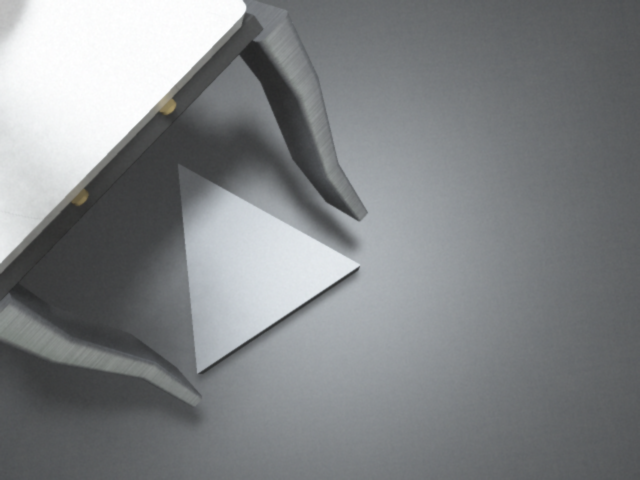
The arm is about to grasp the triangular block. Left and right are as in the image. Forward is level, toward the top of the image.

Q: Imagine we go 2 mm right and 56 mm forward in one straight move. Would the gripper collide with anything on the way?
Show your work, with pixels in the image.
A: Path of the gripper's tip: (266, 294) to (273, 144)
Height above the table: 27 mm to 27 mm
Nothing is in the way.
Answer: No
